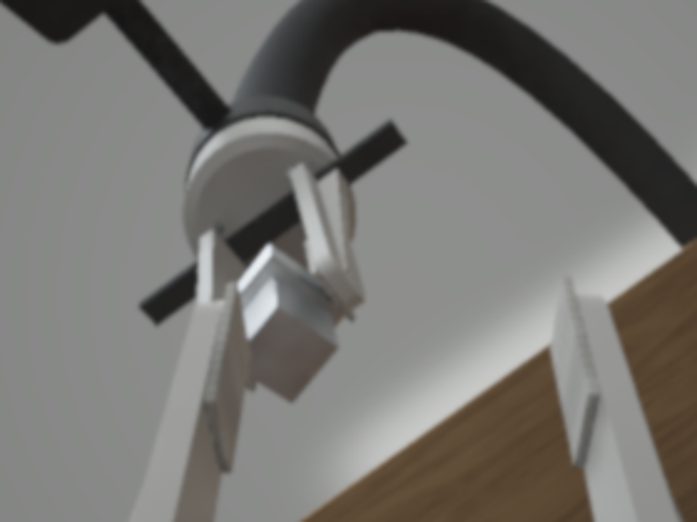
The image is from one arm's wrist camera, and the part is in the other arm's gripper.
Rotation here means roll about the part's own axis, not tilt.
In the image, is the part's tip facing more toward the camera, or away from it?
Toward
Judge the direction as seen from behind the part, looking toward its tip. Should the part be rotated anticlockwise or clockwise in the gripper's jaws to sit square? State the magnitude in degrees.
16 degrees anticlockwise
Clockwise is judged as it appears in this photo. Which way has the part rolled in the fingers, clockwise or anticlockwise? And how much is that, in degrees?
16 degrees anticlockwise
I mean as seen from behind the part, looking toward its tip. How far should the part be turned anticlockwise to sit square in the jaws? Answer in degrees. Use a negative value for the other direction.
16
